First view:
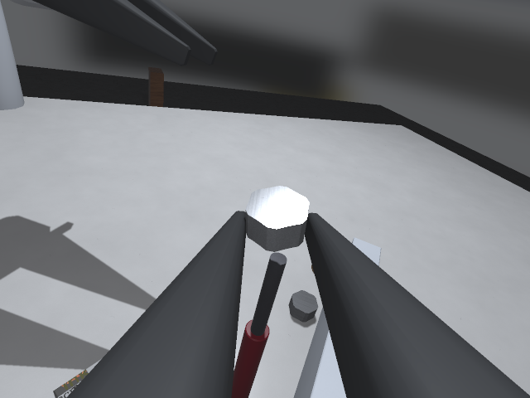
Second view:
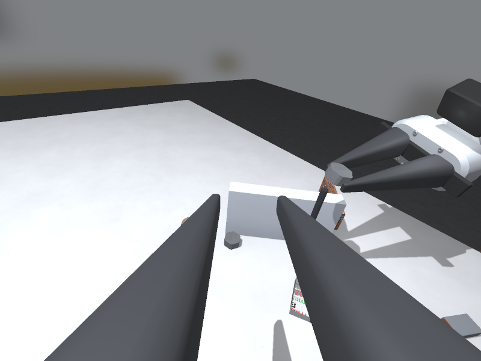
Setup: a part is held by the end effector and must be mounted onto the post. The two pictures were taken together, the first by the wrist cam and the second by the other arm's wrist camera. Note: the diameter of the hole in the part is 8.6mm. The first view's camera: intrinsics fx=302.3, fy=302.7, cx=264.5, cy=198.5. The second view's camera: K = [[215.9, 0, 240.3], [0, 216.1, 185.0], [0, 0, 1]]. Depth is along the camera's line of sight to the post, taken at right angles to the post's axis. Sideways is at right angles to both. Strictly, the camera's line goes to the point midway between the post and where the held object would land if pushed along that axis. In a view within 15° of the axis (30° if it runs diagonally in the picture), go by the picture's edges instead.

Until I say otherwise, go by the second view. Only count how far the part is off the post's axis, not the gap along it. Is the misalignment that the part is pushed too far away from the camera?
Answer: No

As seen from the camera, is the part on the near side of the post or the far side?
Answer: near

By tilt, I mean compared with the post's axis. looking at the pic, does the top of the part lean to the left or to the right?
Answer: right

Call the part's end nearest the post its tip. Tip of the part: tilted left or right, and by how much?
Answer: Left by 12°

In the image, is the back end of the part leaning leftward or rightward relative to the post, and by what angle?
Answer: Rightward, 12°

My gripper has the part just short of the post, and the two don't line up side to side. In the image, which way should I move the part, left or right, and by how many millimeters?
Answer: Left, 6 mm

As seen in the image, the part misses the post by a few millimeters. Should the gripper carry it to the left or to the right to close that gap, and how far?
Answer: To the left, 6 mm

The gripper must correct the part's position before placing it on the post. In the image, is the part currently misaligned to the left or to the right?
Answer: To the right
